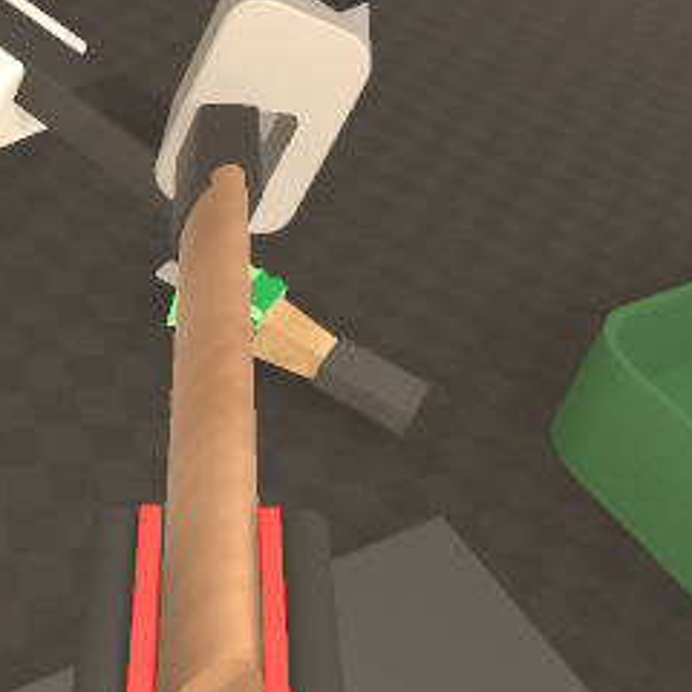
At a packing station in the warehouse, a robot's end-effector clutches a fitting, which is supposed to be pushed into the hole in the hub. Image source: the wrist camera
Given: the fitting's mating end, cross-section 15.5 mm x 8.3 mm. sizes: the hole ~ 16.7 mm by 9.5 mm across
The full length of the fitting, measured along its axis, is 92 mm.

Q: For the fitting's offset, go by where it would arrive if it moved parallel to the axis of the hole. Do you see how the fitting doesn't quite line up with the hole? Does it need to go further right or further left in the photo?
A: It needs to go further right.
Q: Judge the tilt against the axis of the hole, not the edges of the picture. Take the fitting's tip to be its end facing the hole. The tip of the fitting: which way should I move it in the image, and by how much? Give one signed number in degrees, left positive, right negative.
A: -5°
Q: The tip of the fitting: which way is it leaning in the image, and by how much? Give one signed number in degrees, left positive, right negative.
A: 5°
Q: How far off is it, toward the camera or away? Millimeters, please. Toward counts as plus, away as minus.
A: +2.4 mm
